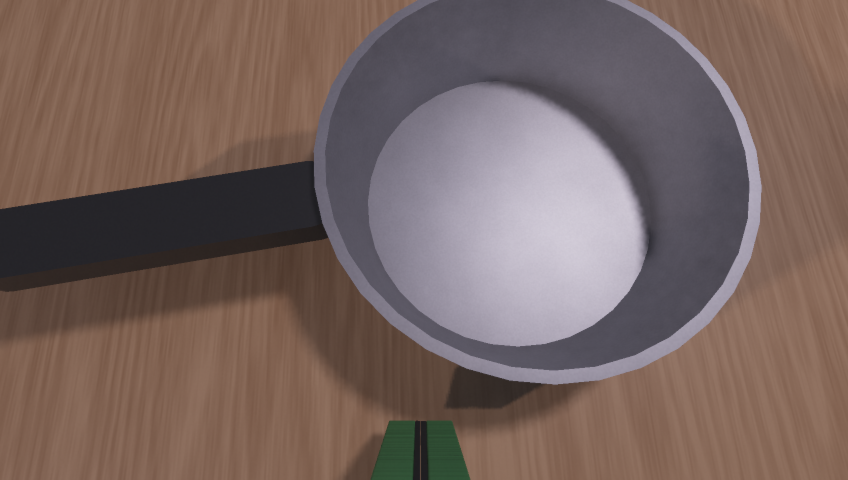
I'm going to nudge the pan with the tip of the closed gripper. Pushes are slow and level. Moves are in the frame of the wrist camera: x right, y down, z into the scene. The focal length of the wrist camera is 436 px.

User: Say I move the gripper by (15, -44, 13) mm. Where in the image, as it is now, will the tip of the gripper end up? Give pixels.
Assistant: (463, 297)

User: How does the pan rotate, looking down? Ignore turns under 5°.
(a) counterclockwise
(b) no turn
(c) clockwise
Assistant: b
